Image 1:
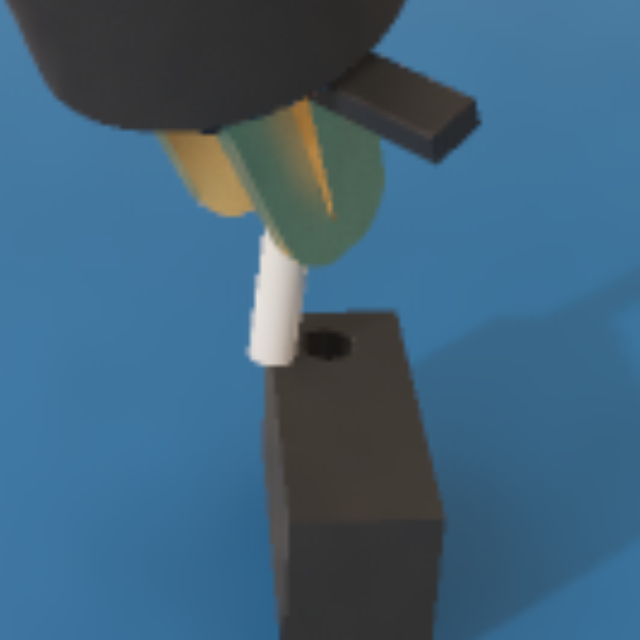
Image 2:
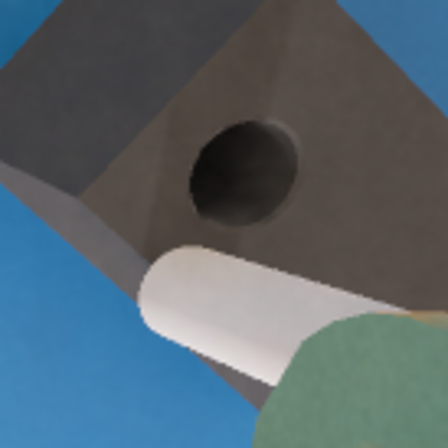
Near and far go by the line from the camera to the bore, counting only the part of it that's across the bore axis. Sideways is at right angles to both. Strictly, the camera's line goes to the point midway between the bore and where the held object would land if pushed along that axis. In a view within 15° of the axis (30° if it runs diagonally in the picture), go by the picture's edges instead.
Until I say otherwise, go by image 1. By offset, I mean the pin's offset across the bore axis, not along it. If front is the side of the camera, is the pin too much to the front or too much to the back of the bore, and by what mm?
Too much to the front, 5 mm.
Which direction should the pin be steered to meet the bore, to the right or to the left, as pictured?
It should be steered to the right.
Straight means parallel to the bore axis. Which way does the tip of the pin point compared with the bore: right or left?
Left
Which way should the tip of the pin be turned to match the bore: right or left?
Right
